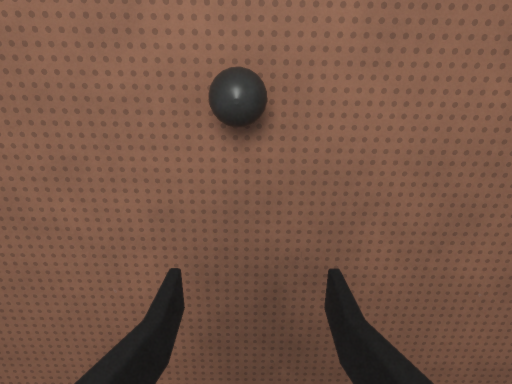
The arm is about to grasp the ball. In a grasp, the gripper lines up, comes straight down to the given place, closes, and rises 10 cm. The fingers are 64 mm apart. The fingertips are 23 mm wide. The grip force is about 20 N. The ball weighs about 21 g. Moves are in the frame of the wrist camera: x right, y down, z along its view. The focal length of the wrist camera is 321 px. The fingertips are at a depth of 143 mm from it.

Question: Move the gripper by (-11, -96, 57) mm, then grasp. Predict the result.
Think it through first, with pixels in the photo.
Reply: Open fingertips: (186, 108) and (288, 108)
Their height above the table: 45 mm
Way in: clear.
Between the pads: nothing. They close 4 mm short of it.
Answer: The fingers miss it, and close on air.

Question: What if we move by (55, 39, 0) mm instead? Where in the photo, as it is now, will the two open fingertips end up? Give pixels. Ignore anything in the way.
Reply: (306, 376) and (448, 376)

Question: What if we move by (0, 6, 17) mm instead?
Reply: (190, 292) and (318, 292)

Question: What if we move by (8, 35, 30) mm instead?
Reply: (210, 337) and (329, 337)

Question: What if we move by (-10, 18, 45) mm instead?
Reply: (183, 297) and (293, 297)
